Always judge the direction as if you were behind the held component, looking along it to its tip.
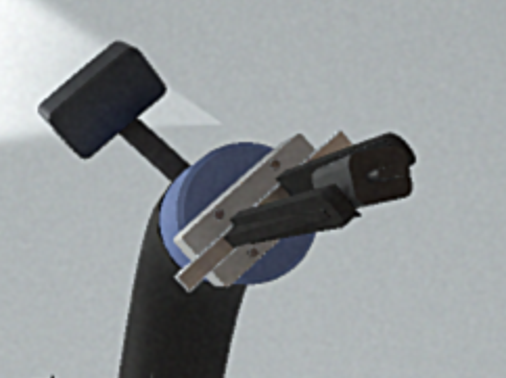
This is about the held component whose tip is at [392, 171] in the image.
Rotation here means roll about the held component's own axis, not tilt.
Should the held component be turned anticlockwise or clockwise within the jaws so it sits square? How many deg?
29° clockwise
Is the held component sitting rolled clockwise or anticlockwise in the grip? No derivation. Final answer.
Anticlockwise
